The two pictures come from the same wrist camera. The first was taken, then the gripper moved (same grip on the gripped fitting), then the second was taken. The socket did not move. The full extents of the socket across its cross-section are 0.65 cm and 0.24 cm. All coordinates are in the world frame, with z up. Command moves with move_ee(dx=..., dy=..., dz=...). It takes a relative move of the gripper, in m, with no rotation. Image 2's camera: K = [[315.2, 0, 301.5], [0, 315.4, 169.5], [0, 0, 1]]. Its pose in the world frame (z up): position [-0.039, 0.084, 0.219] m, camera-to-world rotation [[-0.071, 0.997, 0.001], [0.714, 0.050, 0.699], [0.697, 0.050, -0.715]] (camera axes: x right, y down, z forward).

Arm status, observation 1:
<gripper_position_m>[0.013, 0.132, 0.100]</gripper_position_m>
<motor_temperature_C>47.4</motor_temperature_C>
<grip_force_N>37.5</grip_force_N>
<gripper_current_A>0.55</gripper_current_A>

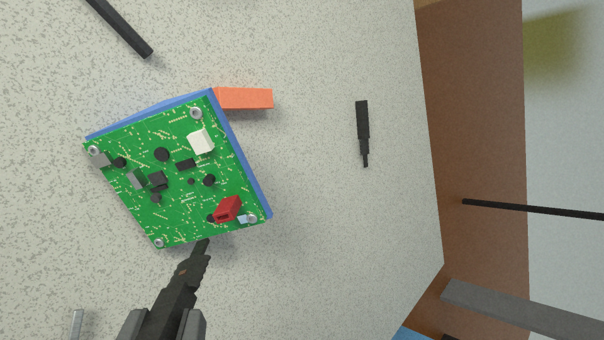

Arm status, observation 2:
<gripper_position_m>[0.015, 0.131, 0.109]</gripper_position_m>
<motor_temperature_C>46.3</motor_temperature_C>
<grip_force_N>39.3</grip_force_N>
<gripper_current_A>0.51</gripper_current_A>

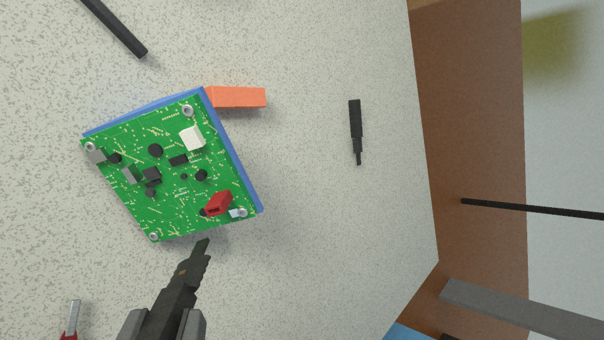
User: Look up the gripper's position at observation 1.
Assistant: [0.013, 0.132, 0.100]
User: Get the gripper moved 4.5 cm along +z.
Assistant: move_ee(dx=0.000, dy=0.000, dz=0.045)
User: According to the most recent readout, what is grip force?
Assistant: 39.3 N
